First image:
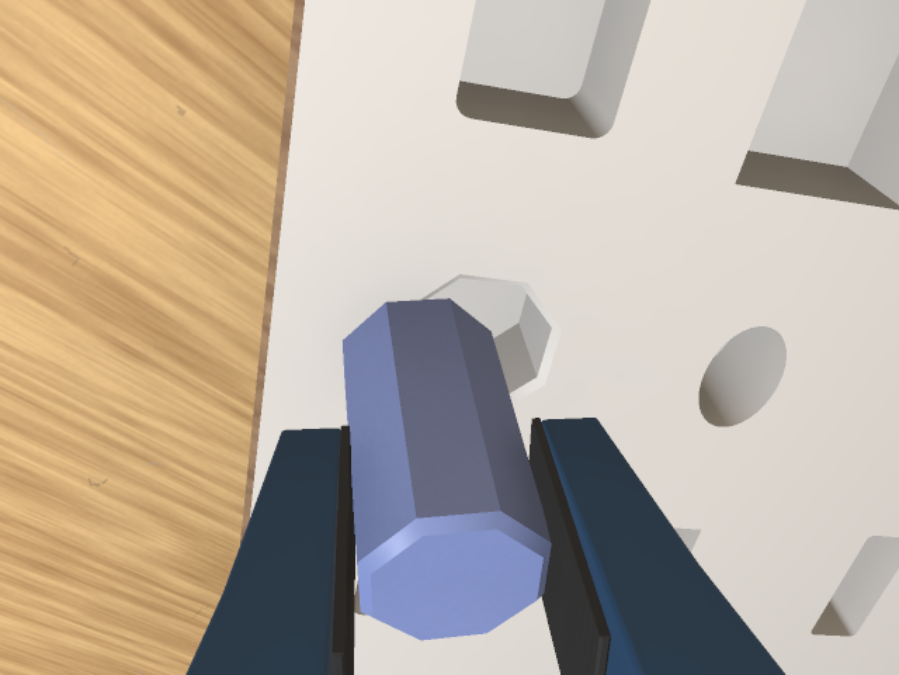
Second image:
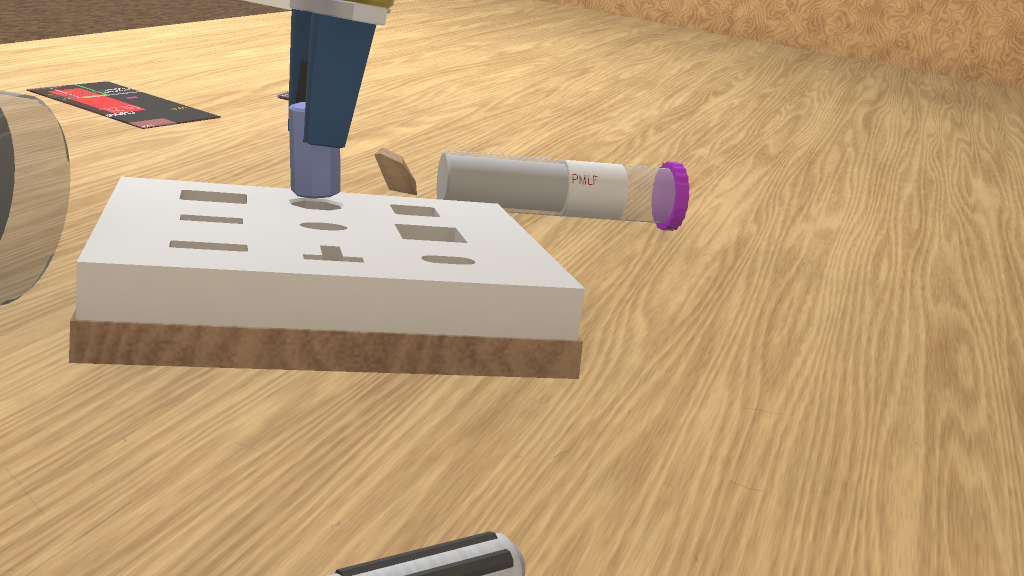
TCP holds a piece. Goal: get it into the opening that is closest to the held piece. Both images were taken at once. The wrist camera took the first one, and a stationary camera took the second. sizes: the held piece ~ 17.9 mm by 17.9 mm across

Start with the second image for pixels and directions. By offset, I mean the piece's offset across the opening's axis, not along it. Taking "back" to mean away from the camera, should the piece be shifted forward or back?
forward

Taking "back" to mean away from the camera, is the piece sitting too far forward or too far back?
too far back

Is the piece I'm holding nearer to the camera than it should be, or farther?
It's farther than it should be.

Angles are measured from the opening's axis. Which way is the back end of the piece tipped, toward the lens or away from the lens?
Toward the lens

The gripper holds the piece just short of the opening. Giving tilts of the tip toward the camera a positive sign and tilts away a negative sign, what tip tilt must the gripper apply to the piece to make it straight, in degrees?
+3°

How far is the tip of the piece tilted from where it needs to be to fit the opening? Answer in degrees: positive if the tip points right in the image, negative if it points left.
+5°

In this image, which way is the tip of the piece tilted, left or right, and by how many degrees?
Right, 5 degrees

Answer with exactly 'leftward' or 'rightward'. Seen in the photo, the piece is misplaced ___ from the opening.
leftward

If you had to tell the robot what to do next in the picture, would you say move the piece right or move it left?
I'd say move it right.

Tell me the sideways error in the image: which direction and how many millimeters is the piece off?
Left, 0.7 mm
